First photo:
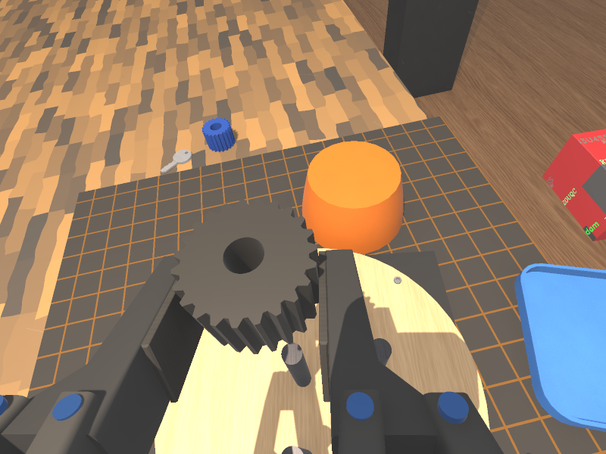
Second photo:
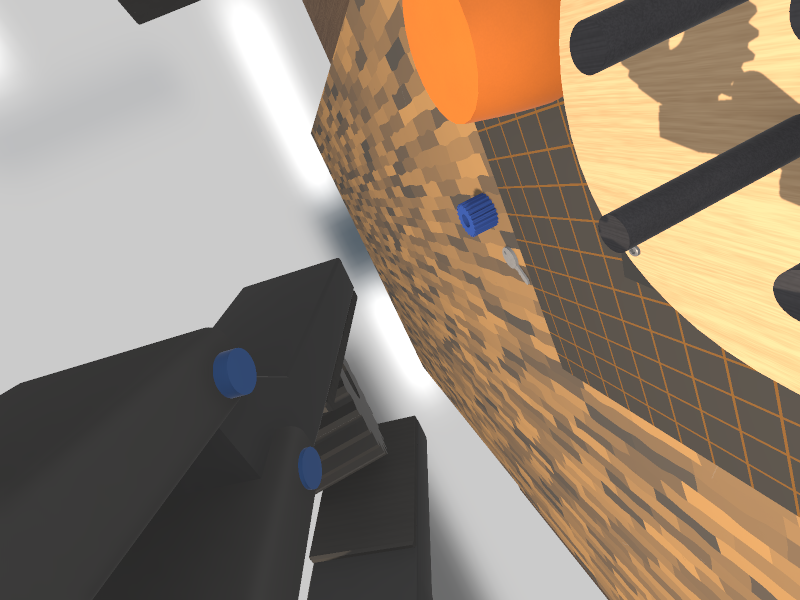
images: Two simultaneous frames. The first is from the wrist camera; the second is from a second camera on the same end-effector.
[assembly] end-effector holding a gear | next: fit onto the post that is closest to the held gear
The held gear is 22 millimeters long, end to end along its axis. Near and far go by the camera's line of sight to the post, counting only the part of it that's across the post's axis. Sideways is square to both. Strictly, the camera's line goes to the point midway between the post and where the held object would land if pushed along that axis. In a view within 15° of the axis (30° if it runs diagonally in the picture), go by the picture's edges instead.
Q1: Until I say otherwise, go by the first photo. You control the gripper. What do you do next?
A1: Shift the gear 0.1 cm to the right. Then slide it straight on.
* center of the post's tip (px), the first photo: (291, 353)
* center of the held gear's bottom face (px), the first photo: (261, 290)
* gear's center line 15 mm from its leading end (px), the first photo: (250, 268)
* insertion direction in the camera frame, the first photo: [0.09, 0.57, 0.82]
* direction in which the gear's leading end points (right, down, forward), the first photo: [0.10, 0.58, 0.81]
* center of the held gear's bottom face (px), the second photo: (349, 377)
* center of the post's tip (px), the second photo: (613, 234)
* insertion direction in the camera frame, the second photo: [0.88, -0.46, 0.12]
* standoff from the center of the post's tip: 7.5 cm
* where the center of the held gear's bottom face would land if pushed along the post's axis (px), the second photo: (613, 236)
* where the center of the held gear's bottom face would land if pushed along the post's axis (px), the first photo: (290, 353)
